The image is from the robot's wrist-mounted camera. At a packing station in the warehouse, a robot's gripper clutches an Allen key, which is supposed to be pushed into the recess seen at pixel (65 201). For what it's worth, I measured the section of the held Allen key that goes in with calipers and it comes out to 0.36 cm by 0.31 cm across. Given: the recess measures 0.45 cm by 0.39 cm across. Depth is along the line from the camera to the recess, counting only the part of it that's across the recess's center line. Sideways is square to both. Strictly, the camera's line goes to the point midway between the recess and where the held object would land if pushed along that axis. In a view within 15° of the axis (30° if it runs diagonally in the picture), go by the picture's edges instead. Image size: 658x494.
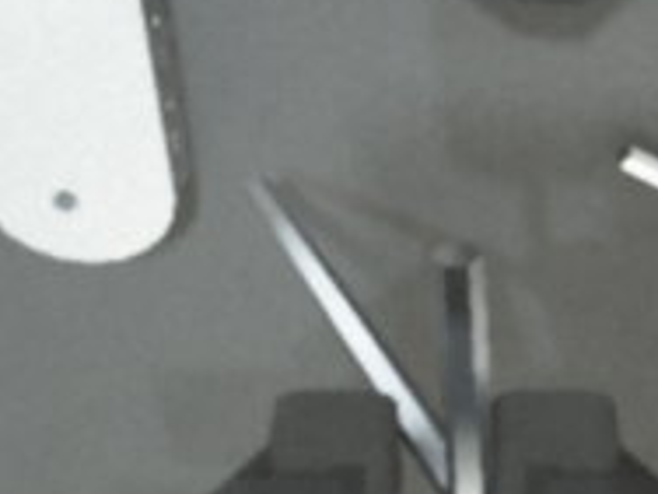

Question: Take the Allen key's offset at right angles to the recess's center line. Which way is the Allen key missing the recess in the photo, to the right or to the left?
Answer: It's missing it to the right.
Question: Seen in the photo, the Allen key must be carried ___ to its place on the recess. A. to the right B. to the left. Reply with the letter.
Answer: B
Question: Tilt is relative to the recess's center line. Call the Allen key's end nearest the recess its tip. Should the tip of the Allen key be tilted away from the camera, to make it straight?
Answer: No
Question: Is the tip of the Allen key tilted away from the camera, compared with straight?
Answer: Yes
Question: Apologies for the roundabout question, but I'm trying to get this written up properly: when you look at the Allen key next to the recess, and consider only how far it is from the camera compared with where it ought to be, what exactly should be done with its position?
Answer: Move it farther from the camera
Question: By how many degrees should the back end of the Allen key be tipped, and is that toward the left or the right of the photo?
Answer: 18°, toward the left.
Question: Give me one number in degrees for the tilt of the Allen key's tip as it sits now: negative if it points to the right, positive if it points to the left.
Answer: +18°
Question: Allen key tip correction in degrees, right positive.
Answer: 18
